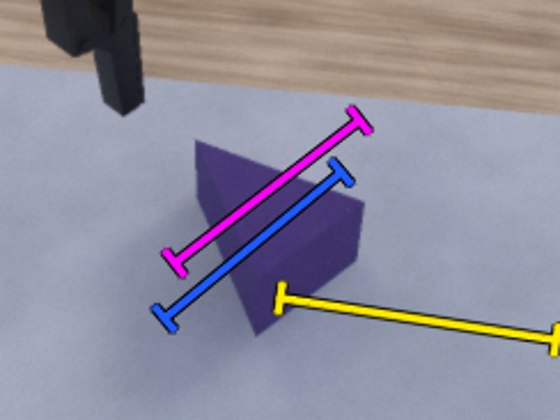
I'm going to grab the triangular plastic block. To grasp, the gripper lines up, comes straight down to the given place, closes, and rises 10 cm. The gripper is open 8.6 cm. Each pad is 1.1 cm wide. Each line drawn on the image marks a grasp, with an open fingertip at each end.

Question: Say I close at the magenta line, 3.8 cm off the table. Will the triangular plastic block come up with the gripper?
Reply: No
